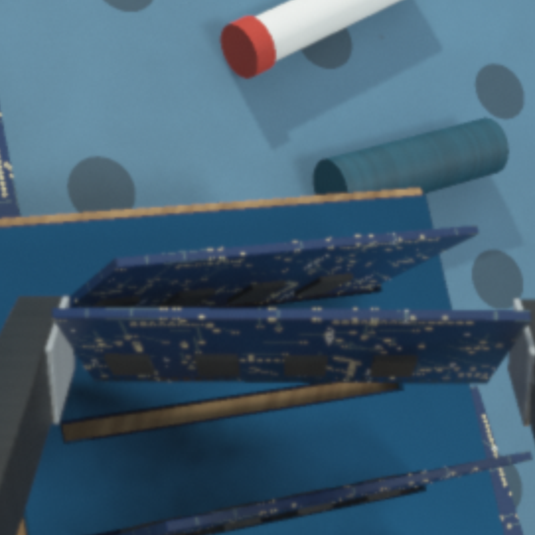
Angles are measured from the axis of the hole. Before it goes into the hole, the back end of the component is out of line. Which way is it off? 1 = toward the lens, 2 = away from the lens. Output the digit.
1
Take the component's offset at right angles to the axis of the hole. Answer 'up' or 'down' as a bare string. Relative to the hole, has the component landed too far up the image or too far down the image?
up
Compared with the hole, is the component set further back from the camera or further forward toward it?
Further back
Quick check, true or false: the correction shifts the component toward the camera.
True
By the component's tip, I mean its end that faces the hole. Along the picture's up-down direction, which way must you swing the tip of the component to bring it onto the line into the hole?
Upward
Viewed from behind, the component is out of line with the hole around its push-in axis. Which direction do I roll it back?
Counterclockwise
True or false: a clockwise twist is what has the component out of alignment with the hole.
True
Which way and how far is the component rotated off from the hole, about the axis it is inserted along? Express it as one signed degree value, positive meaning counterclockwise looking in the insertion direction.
-13°
